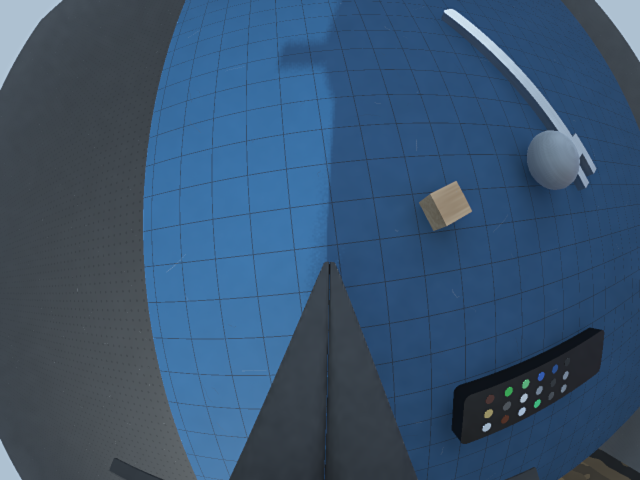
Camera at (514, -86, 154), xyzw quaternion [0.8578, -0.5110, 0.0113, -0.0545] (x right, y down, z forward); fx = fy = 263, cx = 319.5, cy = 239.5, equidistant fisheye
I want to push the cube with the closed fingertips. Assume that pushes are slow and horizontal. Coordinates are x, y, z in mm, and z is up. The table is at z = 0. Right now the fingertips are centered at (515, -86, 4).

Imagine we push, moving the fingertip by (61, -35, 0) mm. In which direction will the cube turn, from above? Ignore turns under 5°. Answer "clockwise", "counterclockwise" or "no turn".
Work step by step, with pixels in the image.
The push goes from (329, 266) to (427, 203).
In the image, it goes mostly right.
The center of mass is at (444, 206).
The push's line passes above the center of mass.
Pushing right, above the center of mass, turns it clockwise.
Answer: clockwise
